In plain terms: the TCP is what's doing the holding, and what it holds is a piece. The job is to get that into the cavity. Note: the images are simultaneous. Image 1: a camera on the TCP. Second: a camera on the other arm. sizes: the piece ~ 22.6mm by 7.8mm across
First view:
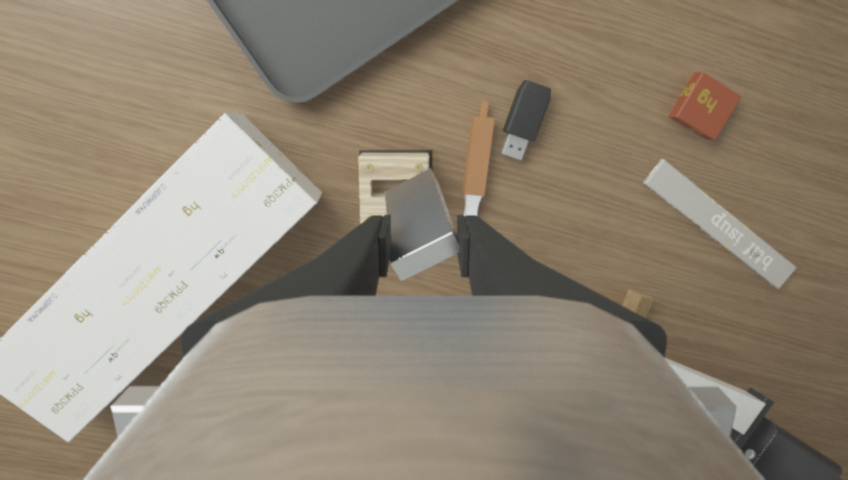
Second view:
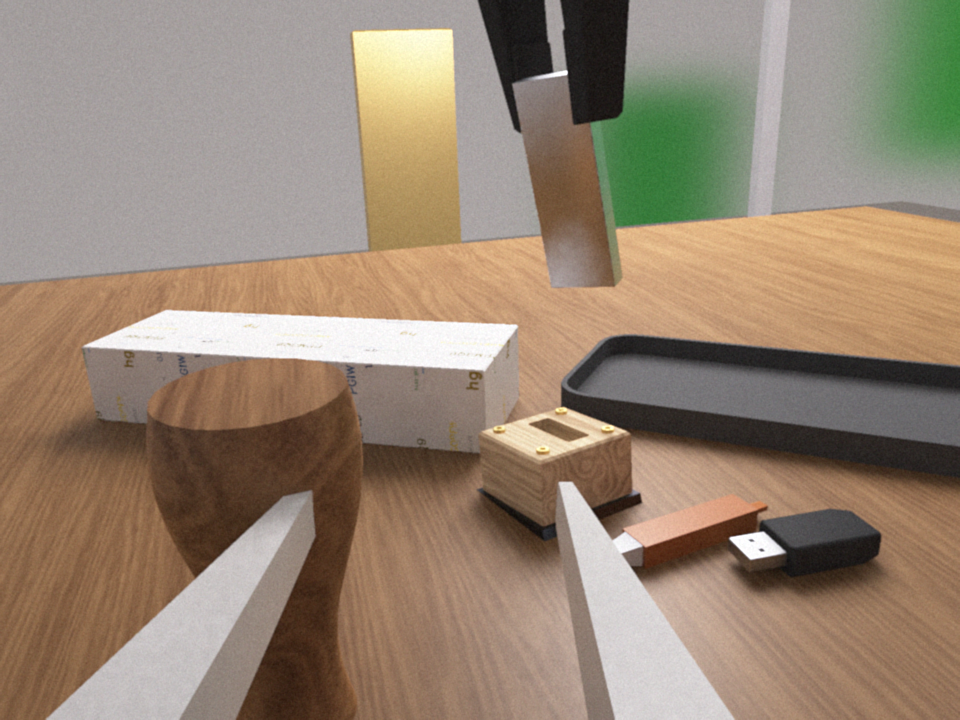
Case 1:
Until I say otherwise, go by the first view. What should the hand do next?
Swing the piece's rear end 4 deg left and 12 deg toward the top of the picture, pivoting on its tip. Roll it 28 deg clockwise, as seen from its rear end. Shift the piece 9.4 mm left and 8.1 mm toward the bottom of the picture. Then push it straight in.
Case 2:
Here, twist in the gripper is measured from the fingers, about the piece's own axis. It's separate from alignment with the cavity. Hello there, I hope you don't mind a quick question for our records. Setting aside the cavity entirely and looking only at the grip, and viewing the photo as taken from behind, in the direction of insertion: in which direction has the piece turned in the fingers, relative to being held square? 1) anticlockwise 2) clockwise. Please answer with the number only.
1
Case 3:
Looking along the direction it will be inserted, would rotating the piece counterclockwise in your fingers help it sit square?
No
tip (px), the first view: (411, 187)
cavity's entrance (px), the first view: (393, 188)
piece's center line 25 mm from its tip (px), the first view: (416, 209)
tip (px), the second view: (586, 282)
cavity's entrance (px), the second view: (557, 429)
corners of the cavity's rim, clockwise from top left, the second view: (526, 423), (548, 417), (591, 435), (568, 442)
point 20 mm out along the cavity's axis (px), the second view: (554, 375)
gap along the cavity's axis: 51.8 mm
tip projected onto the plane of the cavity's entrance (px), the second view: (593, 430)
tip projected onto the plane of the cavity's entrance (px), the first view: (411, 173)
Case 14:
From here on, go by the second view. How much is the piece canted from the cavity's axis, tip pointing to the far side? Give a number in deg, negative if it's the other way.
+11
